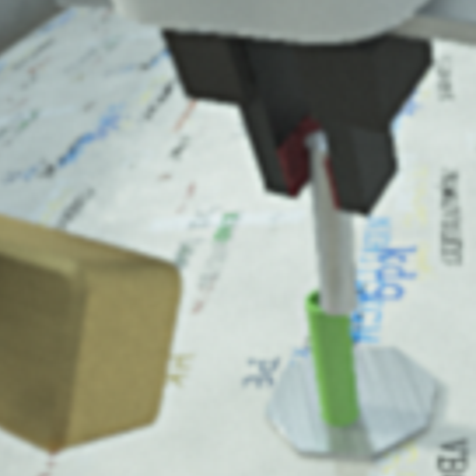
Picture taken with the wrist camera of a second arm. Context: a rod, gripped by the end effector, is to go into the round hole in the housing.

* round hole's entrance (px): (325, 297)
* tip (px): (339, 303)
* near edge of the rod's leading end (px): (340, 315)
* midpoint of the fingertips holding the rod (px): (332, 182)
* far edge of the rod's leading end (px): (337, 292)
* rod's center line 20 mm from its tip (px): (335, 247)
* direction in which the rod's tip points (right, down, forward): [0.09, 0.67, 0.74]
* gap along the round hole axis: 12 mm
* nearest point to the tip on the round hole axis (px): (321, 267)
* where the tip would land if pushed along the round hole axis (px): (342, 335)
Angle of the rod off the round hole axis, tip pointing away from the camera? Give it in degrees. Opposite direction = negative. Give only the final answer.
5
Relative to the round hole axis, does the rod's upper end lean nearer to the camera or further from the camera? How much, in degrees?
nearer, 5 degrees
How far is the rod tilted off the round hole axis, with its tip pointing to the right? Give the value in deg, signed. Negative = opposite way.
-2
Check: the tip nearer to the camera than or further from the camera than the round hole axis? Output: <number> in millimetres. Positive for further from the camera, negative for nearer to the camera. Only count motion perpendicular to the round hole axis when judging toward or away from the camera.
-21
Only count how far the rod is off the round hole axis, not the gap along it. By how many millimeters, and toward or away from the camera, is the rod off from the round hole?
21 mm toward the camera.
